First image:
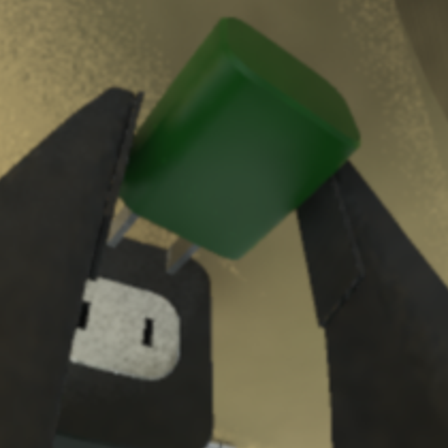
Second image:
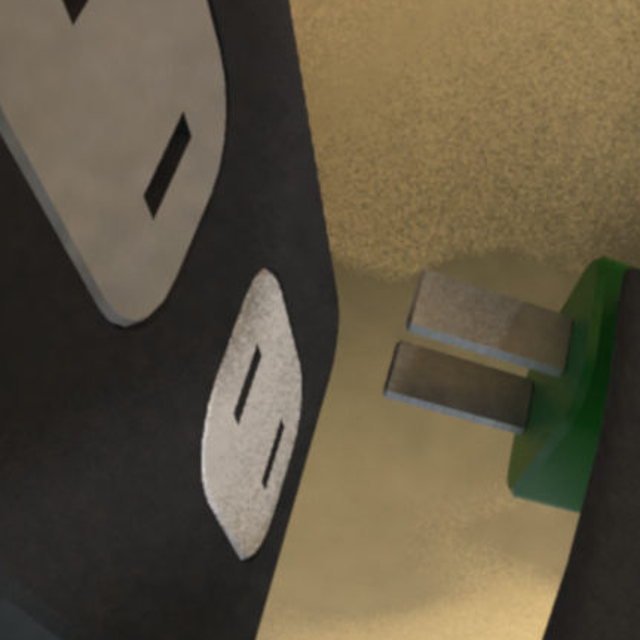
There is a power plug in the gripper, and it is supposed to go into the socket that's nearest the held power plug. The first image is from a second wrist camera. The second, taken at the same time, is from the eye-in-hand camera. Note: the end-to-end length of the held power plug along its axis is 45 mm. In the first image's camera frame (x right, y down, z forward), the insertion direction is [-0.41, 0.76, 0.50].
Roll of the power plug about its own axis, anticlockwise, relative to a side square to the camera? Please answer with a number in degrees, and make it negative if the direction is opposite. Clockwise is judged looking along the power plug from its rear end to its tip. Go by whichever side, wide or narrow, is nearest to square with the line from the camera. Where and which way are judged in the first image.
23
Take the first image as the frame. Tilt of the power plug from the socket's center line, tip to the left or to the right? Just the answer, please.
Left
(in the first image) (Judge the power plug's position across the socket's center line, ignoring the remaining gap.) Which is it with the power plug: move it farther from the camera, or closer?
Move it closer to the camera, 11.8 mm.
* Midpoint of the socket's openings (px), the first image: (116, 323)
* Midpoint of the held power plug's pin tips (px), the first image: (141, 249)
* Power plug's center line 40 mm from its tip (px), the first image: (273, 100)
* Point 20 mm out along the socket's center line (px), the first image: (146, 259)
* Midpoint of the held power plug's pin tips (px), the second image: (400, 335)
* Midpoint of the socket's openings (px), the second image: (261, 421)
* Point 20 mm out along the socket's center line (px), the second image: (491, 454)
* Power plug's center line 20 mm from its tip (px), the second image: (592, 392)
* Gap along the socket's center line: 9.6 mm
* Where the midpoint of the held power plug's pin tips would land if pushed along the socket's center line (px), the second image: (298, 318)
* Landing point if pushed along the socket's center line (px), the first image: (128, 278)
